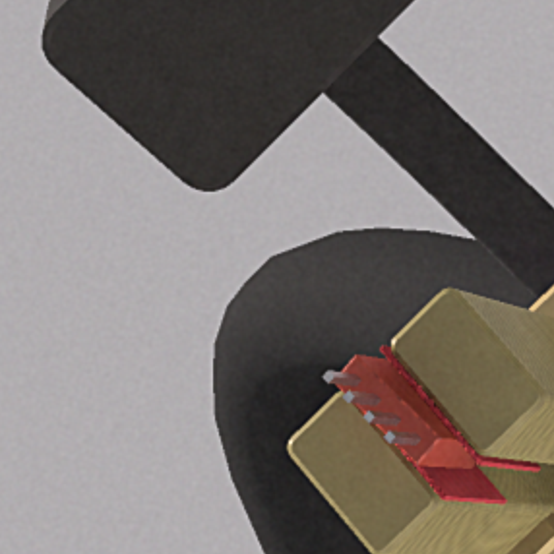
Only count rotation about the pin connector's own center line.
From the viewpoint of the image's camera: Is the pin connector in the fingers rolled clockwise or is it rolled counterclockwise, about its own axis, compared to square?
Counterclockwise
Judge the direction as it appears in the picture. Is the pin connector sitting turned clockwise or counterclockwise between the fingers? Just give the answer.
Counterclockwise
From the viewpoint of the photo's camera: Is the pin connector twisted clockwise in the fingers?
No
